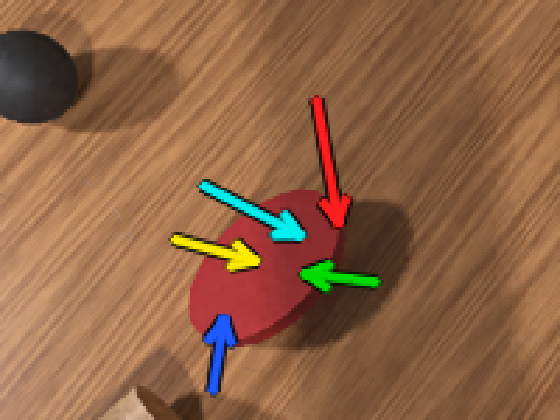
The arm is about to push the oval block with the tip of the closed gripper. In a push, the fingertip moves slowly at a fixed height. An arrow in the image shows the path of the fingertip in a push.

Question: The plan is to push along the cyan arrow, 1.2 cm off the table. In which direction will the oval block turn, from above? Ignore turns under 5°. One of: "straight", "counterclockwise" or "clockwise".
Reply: clockwise
